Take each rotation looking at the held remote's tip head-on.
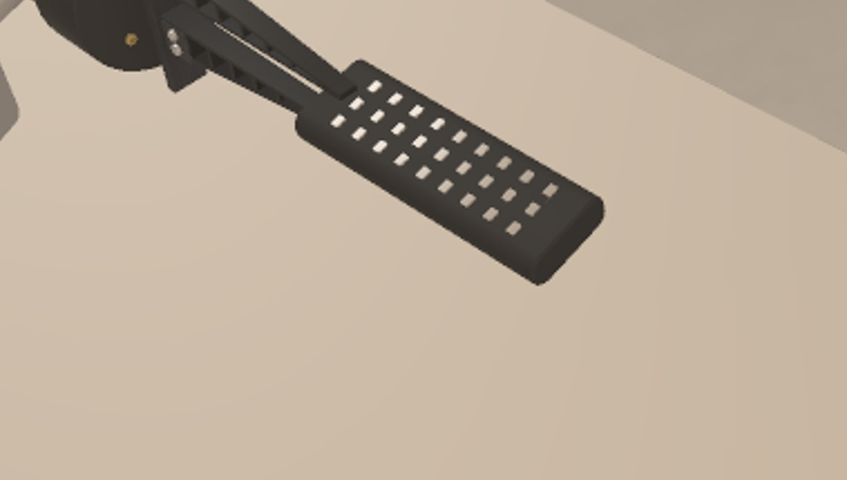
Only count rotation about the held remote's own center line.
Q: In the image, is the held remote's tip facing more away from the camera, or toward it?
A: Toward

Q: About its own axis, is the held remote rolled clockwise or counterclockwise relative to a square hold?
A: Counterclockwise
